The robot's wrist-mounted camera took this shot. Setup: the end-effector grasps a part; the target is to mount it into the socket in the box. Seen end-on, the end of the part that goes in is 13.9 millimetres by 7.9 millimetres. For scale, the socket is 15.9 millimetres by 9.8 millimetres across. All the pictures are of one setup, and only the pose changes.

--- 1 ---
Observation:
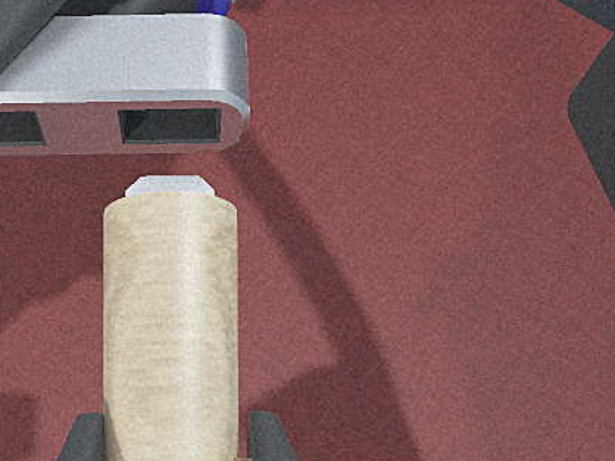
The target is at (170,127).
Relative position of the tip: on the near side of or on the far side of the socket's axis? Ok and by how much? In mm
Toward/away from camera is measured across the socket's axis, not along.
0.0 mm
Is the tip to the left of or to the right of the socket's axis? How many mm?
0.0 mm
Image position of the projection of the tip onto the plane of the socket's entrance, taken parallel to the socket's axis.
(170,127)
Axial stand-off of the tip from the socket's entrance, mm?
10.8 mm

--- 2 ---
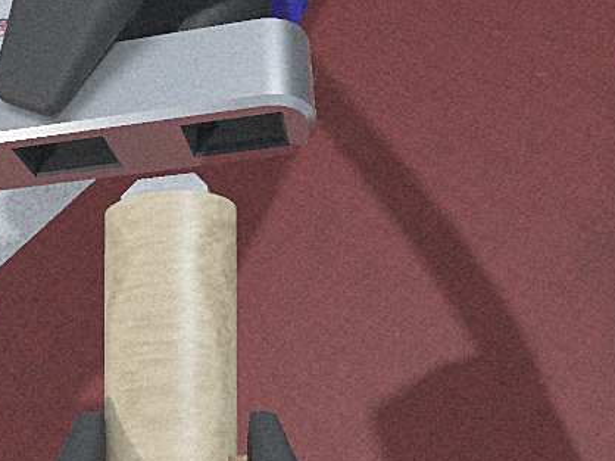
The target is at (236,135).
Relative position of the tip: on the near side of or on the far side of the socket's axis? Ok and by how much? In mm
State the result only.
near side, 1.6 mm
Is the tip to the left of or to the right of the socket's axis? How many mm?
left, 11.2 mm
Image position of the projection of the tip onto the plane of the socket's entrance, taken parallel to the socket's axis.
(169,132)
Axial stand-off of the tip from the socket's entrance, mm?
9.7 mm

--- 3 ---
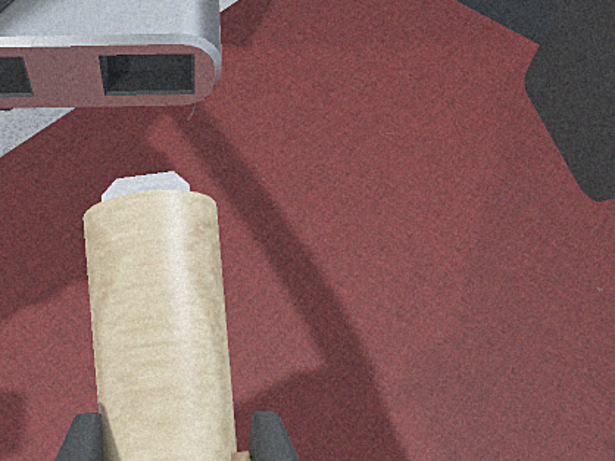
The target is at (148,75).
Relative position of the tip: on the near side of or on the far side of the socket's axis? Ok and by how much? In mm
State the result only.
near side, 3.8 mm
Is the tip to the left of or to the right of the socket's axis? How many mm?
right, 0.2 mm
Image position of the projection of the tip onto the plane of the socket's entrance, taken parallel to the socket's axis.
(149,60)
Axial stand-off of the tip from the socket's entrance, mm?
25.8 mm

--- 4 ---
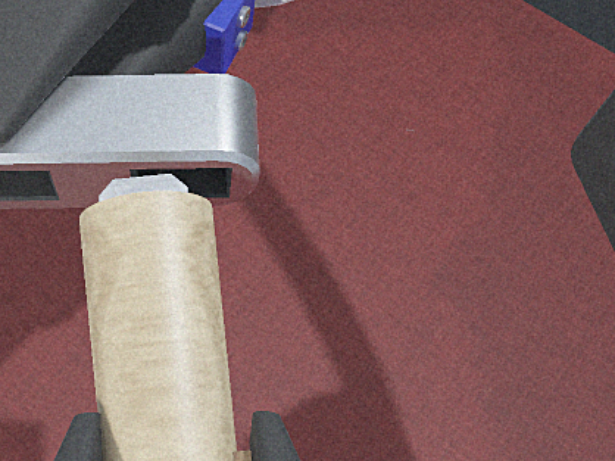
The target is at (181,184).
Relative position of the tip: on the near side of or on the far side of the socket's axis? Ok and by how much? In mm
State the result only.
near side, 5.8 mm
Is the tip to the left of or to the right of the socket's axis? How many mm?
left, 6.5 mm
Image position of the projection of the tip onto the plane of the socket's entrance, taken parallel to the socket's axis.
(143,167)
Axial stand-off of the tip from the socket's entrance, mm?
3.1 mm

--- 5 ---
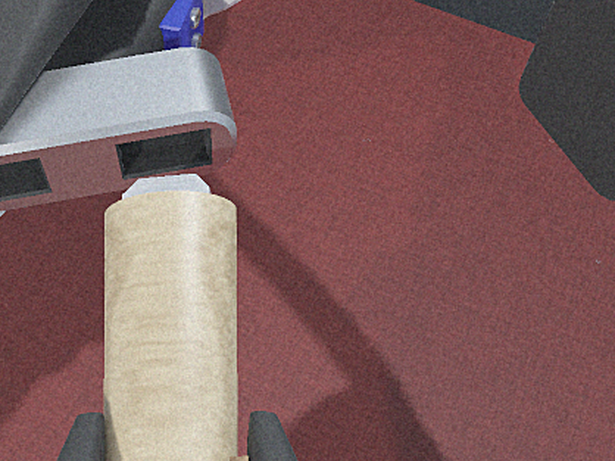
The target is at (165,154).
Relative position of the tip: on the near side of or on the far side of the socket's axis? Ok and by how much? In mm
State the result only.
near side, 8.4 mm
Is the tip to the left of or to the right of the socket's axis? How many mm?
left, 0.2 mm
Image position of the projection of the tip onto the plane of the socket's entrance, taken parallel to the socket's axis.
(158,126)
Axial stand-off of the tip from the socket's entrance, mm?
12.1 mm
